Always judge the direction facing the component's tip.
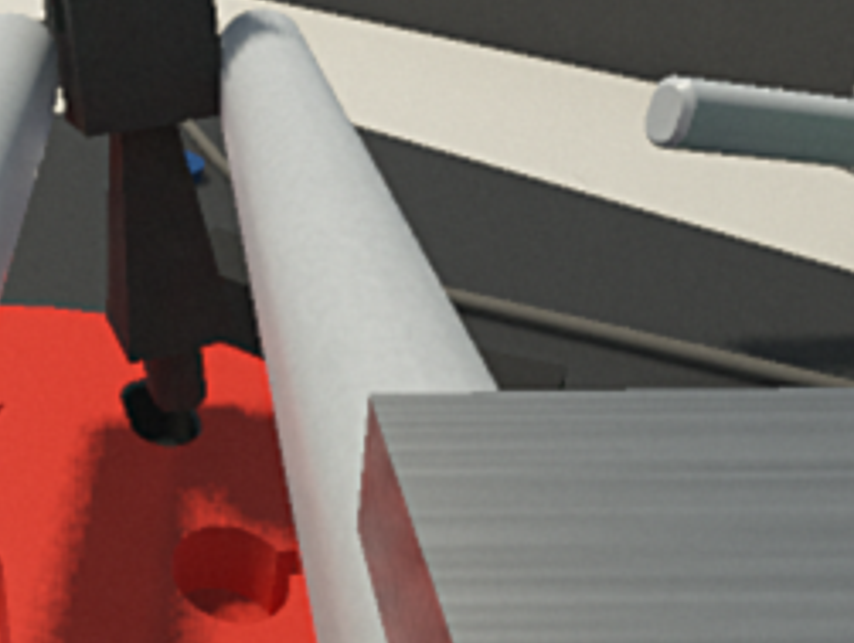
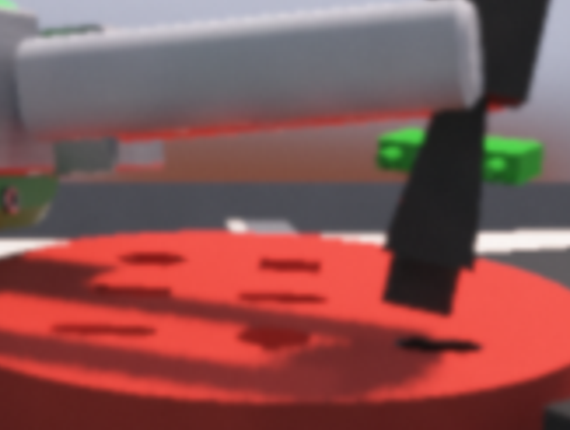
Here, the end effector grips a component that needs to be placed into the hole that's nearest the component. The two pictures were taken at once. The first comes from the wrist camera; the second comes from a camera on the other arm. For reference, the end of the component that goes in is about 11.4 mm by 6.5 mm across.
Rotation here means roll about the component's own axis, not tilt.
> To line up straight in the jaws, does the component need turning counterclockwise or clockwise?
Counterclockwise
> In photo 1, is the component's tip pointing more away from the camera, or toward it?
Away
